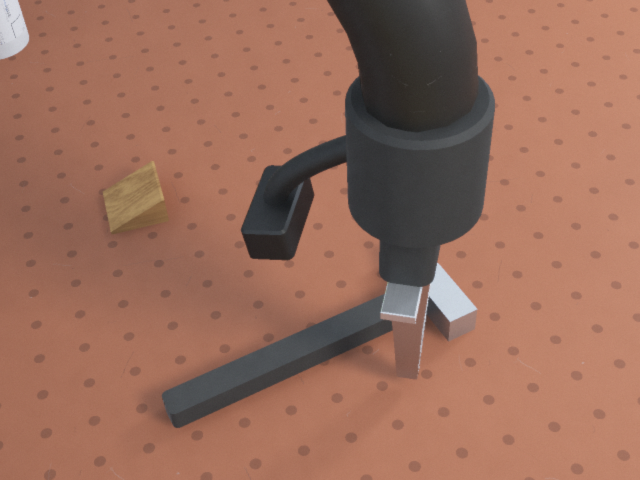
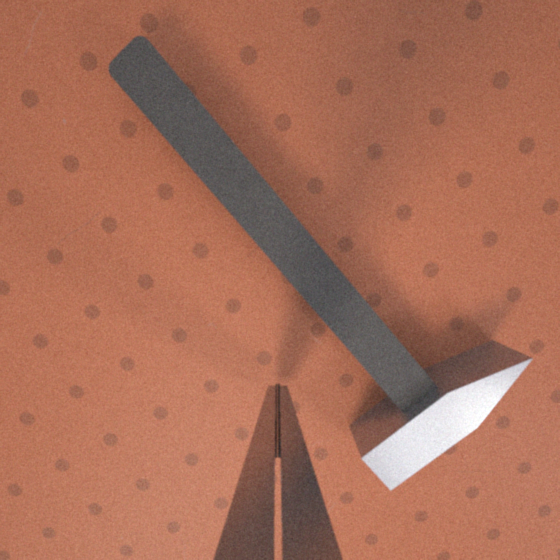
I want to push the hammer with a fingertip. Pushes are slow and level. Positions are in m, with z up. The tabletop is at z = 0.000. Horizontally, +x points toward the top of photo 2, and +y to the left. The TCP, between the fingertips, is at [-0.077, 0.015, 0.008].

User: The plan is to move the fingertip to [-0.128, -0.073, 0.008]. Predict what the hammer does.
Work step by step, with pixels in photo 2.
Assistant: The push goes from [277, 396] to [448, 487].
In photo 2, it goes mostly right.
The center of mass is at [407, 393].
The push's line passes below the center of mass.
Pushing right, below the center of mass, turns it counterclockwise.
Answer: It slides, and turns counterclockwise by about 60° (seen from above).
